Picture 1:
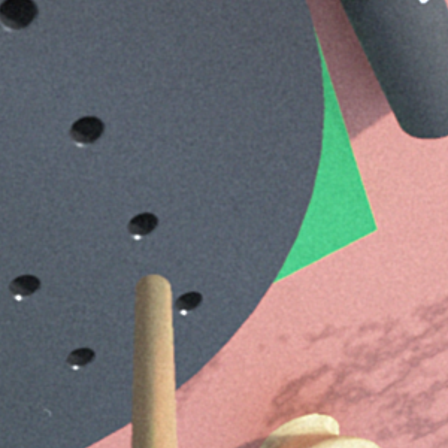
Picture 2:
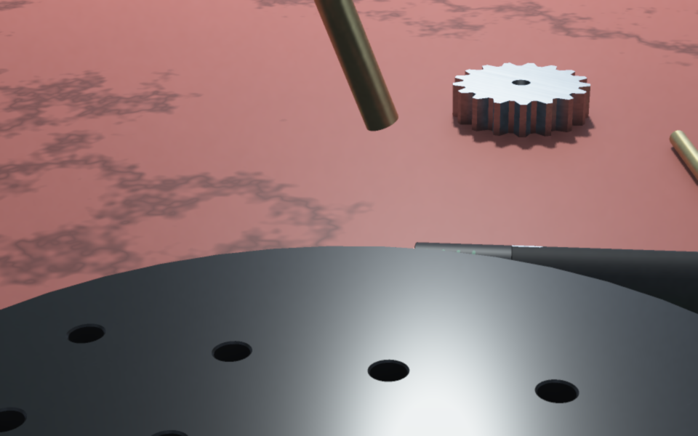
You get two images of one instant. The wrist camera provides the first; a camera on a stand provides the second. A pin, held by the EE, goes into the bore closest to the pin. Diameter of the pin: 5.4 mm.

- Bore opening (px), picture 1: [87, 131]
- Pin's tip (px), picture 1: [152, 289]
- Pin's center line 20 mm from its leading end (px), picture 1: [153, 373]
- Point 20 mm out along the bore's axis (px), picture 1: [112, 192]
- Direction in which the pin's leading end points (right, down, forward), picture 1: [0.00, -0.41, 0.91]
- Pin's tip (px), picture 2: [382, 122]
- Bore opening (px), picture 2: [388, 370]
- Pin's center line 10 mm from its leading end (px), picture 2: [360, 66]
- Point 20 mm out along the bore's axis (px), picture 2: [387, 267]
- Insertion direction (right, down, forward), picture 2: [0.03, 0.91, 0.41]
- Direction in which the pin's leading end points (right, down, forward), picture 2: [0.36, 0.81, 0.46]
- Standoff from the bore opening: 45.5 mm
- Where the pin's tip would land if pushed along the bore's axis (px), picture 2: [386, 369]
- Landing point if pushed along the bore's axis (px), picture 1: [87, 129]
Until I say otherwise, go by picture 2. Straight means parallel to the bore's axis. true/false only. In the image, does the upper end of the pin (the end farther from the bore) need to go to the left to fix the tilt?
false
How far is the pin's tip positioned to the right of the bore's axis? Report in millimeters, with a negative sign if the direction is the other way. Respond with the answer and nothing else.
-0.4
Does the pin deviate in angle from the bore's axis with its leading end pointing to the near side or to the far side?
Far side
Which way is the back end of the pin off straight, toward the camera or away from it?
Toward the camera, by 5°.
